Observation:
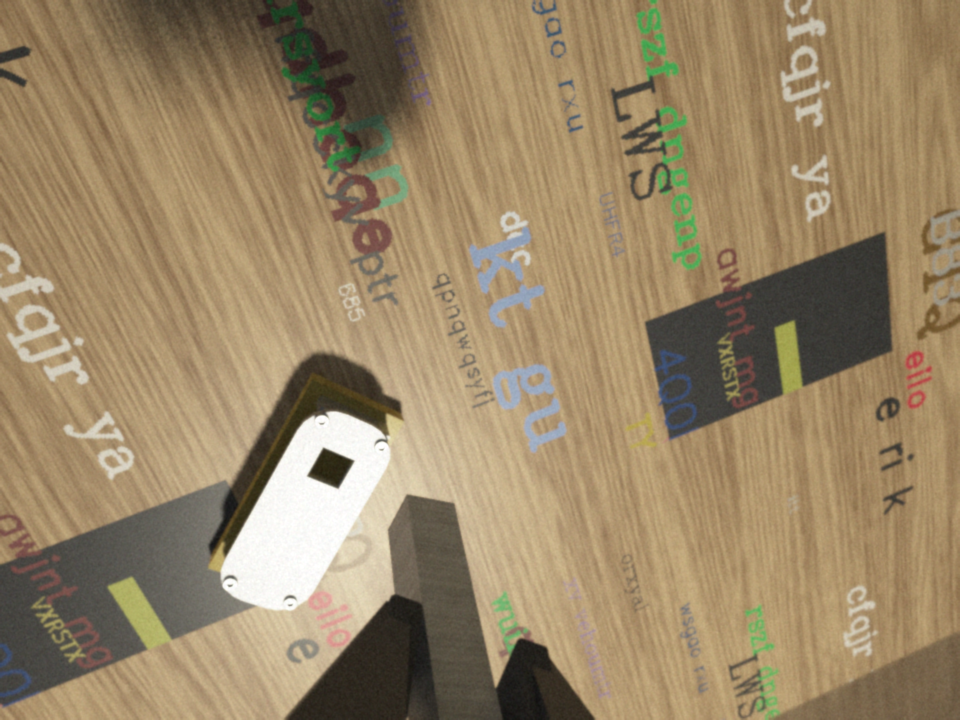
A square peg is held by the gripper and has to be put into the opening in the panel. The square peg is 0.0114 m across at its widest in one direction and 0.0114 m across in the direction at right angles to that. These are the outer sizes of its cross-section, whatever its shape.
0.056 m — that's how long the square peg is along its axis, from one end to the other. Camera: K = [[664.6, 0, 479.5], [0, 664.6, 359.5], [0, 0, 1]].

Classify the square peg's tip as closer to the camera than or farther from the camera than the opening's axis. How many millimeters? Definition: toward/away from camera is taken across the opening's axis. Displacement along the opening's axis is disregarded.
29 mm closer
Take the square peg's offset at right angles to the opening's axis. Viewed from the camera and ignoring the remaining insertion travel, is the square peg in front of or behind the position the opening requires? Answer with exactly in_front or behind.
in_front
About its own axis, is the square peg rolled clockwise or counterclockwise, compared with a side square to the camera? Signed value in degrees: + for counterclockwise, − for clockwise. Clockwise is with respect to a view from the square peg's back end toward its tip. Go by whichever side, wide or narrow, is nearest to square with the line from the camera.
-29
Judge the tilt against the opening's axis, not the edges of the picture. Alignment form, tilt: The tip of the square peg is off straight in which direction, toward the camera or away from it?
The tip is off straight by 16° toward the camera.
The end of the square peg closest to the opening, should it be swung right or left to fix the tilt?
It should be swung left.
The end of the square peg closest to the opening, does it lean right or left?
It leans right.
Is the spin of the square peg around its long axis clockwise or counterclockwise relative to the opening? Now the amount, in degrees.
9° counterclockwise
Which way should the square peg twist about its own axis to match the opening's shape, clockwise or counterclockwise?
Clockwise
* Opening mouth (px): (330, 468)
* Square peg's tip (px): (420, 516)
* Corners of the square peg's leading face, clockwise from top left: (406, 493), (454, 503), (434, 537), (387, 529)
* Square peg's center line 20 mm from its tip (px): (433, 591)
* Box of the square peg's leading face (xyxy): [387, 493, 454, 537]
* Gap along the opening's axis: 86 mm
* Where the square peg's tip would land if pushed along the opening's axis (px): (383, 383)
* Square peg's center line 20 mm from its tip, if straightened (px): (436, 570)
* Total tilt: 16°
